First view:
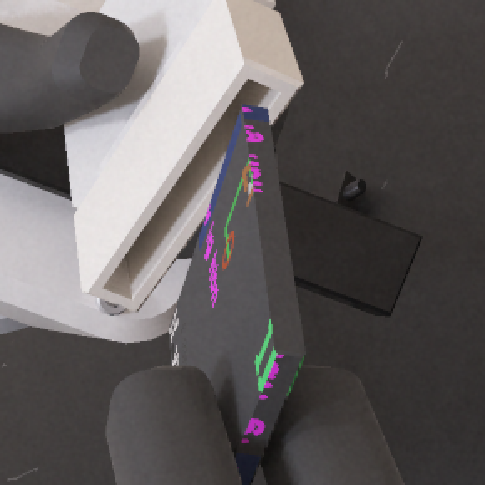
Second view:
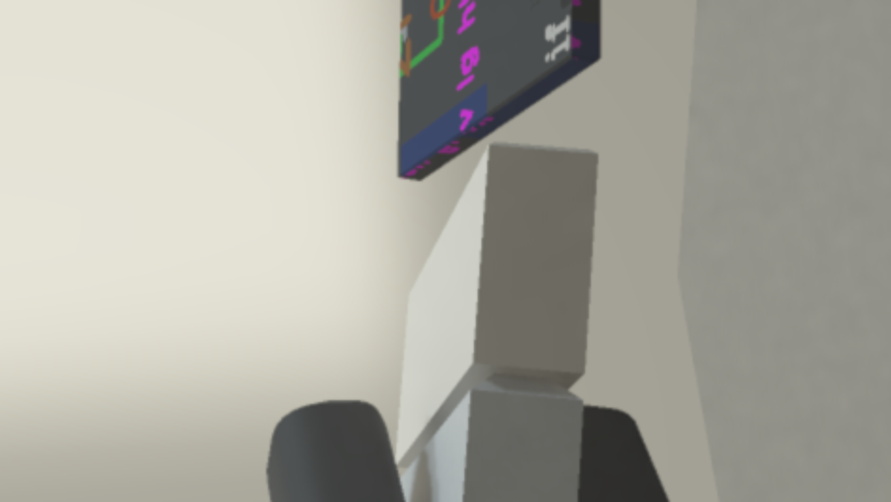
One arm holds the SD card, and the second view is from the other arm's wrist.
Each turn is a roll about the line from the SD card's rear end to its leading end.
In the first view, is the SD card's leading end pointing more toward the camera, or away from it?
away
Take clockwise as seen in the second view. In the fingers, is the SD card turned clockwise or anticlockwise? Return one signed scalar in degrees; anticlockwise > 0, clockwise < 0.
5
